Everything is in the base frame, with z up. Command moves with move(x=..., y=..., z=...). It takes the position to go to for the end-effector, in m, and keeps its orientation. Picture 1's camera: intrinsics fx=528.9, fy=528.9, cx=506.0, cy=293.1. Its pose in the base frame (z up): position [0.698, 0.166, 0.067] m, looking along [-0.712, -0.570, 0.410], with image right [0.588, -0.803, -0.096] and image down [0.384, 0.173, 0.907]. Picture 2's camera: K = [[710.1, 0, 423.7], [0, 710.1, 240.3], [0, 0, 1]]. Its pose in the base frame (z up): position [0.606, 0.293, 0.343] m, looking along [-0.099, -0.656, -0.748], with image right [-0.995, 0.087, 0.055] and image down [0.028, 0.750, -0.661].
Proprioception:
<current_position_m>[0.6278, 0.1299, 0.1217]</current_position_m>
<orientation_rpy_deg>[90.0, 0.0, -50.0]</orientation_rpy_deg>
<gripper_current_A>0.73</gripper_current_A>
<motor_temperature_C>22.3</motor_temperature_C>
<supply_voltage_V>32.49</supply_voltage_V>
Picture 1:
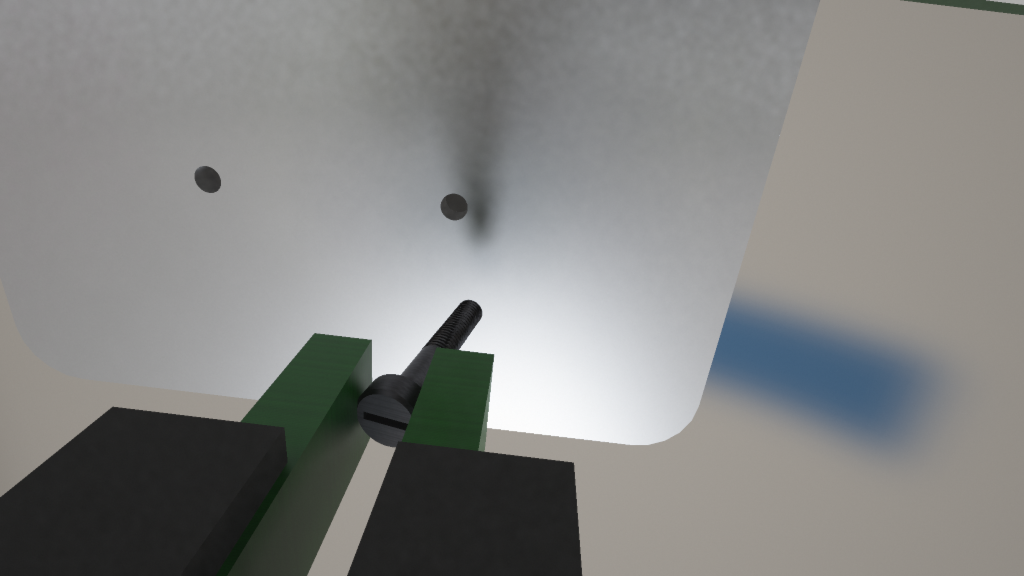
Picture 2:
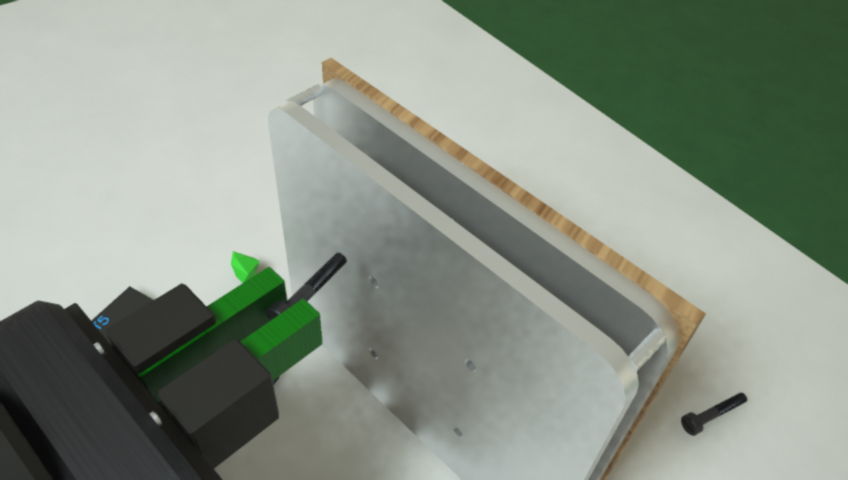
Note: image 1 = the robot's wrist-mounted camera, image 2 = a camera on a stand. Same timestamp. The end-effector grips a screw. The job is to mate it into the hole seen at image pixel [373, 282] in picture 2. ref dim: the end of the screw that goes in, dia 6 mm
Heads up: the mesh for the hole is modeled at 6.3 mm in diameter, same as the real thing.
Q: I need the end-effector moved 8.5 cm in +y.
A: move(x=0.6278, y=0.2149, z=0.1217)

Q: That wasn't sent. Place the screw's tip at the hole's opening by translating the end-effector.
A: move(x=0.6145, y=0.1275, z=0.1017)
